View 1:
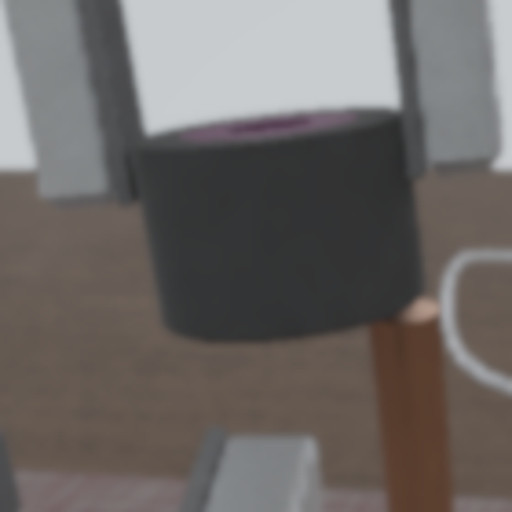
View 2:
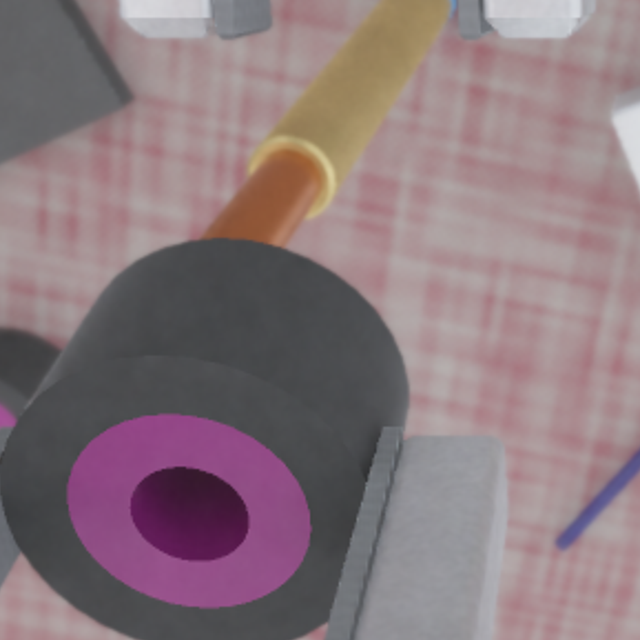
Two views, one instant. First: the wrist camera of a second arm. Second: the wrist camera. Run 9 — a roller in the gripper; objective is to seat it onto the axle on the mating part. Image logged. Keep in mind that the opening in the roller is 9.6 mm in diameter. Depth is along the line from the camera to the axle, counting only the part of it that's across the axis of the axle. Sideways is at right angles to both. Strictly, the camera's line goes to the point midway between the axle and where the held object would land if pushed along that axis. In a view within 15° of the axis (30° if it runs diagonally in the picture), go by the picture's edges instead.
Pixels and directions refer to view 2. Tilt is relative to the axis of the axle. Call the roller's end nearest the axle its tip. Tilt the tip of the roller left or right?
Right
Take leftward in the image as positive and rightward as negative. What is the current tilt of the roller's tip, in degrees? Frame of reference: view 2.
4°
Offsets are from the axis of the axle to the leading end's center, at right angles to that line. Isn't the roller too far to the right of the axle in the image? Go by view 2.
Yes
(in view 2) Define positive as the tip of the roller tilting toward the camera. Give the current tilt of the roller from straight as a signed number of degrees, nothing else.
2
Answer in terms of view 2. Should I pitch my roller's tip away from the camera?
Yes.
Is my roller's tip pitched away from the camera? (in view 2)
No.
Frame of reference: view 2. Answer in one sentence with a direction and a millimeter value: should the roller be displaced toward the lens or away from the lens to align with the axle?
It should be displaced 9.1 mm away from the lens.
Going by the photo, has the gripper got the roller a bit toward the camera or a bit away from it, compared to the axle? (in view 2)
A bit toward the camera, 9.1 mm.
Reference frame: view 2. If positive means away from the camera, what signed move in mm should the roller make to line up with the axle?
+9.1 mm
